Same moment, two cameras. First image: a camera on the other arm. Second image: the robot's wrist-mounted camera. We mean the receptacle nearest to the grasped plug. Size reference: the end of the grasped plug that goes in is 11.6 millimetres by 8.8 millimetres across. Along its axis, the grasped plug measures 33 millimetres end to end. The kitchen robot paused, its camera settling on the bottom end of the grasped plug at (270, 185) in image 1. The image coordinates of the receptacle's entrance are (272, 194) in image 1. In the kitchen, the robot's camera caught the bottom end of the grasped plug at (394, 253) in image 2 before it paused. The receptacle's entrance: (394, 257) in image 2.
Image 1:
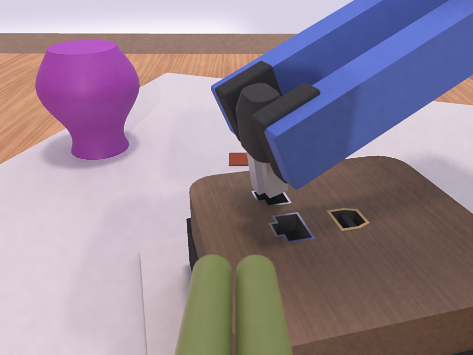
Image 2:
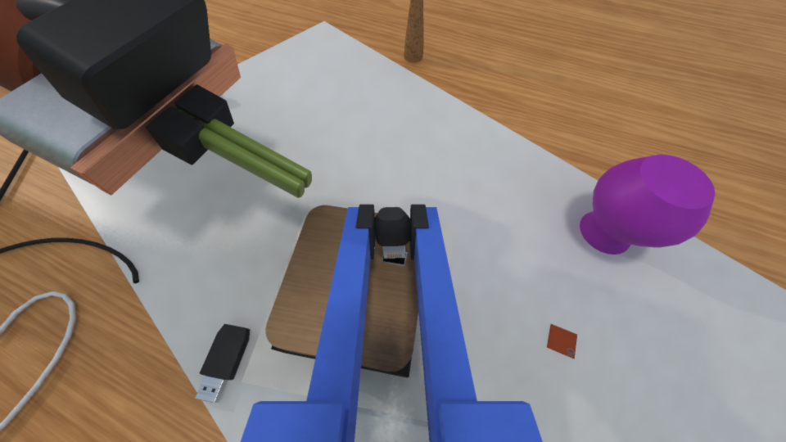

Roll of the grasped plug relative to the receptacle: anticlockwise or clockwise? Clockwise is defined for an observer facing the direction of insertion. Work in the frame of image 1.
anticlockwise

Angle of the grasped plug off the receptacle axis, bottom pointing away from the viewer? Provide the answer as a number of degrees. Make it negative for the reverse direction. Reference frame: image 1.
8
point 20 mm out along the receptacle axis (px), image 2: (394, 242)
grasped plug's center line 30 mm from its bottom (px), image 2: (391, 218)
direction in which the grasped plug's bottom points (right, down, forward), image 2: [0.06, 0.64, 0.77]
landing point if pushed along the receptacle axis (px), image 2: (394, 255)
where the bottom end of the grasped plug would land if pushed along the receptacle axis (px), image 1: (269, 194)
